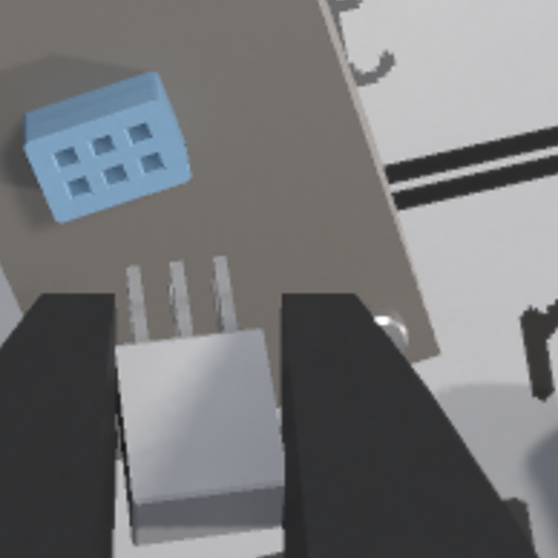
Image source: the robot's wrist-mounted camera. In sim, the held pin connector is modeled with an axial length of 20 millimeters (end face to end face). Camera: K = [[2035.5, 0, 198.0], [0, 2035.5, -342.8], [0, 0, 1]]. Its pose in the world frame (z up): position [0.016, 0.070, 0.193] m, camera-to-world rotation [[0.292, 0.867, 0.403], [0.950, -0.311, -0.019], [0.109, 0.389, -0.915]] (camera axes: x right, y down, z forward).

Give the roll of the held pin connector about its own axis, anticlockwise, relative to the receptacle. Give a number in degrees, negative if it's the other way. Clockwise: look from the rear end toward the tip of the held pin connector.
-16
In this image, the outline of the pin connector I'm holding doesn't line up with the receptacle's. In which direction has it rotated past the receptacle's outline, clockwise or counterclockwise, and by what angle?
Clockwise, 16°.
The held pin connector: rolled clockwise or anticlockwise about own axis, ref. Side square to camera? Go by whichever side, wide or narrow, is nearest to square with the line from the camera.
Clockwise
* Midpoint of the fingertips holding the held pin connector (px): (198, 373)
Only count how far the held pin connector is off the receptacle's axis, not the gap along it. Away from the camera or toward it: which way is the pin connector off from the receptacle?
toward
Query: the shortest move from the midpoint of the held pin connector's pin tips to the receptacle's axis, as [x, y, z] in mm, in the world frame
[2.6, -5.1, 0.0]
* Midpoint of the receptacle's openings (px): (108, 161)
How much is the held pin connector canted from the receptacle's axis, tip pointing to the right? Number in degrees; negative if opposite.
0
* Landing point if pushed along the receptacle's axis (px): (152, 122)
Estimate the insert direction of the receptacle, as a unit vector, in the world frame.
[0.00, 0.00, -1.00]
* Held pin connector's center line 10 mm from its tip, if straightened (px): (188, 362)
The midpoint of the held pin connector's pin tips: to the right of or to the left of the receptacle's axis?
Right
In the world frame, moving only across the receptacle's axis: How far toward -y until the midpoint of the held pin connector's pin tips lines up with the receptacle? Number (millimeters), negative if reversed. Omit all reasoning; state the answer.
5
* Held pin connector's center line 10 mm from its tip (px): (192, 393)
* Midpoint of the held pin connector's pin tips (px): (175, 275)
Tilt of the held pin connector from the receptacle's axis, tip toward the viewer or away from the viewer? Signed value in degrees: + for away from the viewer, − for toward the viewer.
-22
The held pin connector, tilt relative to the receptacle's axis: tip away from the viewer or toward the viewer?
Toward
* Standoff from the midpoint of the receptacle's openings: 21 mm
